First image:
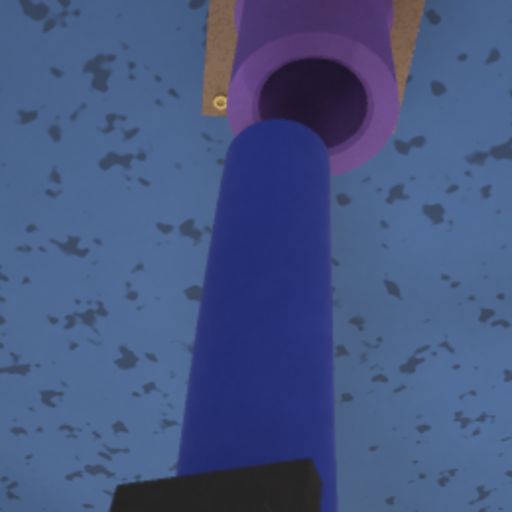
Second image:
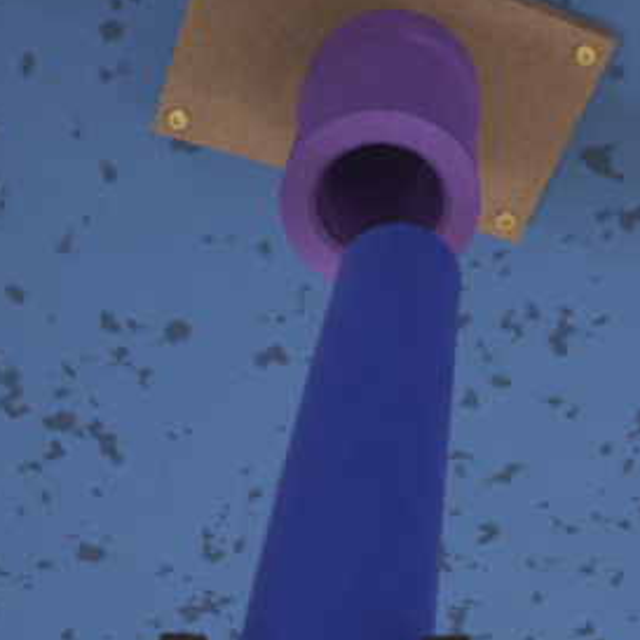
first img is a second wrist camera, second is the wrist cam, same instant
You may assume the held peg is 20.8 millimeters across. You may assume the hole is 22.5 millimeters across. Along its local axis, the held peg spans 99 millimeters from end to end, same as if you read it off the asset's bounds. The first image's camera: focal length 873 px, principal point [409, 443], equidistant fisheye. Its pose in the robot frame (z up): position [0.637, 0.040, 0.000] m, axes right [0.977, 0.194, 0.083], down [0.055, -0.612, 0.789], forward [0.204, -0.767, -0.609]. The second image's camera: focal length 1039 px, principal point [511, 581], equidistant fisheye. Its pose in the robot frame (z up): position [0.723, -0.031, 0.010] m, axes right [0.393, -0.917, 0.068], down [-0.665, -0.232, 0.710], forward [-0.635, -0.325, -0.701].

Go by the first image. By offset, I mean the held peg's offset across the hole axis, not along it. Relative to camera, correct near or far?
Near
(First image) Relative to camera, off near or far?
Far
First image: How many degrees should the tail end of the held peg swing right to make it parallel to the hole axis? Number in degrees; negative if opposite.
1
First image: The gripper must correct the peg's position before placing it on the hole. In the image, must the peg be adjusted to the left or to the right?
To the right
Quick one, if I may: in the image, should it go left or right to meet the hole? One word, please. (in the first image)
right
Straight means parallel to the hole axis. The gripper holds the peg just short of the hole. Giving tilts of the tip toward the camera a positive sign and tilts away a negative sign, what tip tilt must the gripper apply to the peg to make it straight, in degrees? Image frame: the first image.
+4°
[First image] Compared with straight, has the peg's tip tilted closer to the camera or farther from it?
Farther from the camera.
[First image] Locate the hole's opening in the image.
[312, 108]
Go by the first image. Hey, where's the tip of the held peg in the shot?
[277, 165]
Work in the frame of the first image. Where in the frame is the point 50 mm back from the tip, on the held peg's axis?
[264, 331]
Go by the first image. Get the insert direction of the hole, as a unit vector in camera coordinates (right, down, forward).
[-0.08, -0.79, 0.61]
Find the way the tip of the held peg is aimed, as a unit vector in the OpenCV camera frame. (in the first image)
[-0.08, -0.75, 0.66]
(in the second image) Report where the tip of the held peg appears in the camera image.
[399, 279]
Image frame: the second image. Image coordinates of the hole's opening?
[379, 204]
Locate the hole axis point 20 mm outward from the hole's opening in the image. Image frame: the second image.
[374, 256]
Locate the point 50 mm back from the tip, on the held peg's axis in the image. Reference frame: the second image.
[366, 463]
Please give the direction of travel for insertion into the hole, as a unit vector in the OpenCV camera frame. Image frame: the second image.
[-0.07, -0.71, 0.70]
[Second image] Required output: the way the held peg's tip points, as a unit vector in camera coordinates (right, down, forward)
[0.00, -0.71, 0.71]
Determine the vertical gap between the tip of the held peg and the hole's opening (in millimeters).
13.0 mm
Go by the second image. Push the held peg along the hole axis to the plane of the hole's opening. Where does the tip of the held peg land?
[401, 244]
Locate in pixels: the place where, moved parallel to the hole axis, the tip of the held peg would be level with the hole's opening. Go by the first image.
[279, 131]
